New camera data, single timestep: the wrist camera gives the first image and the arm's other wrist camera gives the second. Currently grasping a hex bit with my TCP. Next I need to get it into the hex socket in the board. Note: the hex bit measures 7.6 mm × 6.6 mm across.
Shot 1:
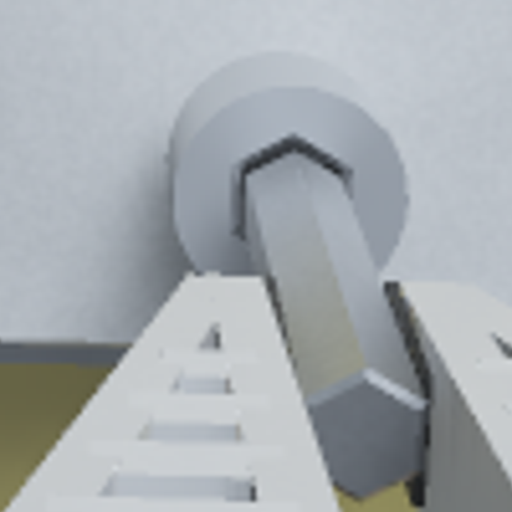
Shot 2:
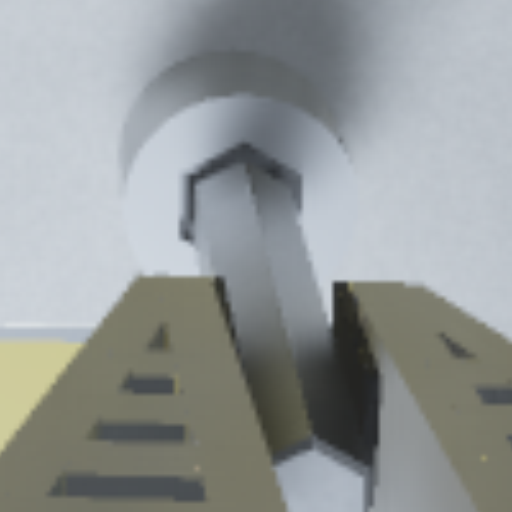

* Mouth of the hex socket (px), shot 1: (290, 200)
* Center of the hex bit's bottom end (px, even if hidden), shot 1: (291, 200)
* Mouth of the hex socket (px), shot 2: (241, 206)
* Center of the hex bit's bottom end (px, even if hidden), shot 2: (240, 207)
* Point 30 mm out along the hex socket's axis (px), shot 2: (287, 404)
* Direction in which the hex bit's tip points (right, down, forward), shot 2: [0.02, -0.24, 0.97]
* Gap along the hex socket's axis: 0.2 mm
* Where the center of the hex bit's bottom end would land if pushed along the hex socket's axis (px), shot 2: (240, 207)
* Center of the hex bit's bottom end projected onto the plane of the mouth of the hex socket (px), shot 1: (291, 200)

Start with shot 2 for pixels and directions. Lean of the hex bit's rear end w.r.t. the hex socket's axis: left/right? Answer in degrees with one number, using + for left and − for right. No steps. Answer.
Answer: 0
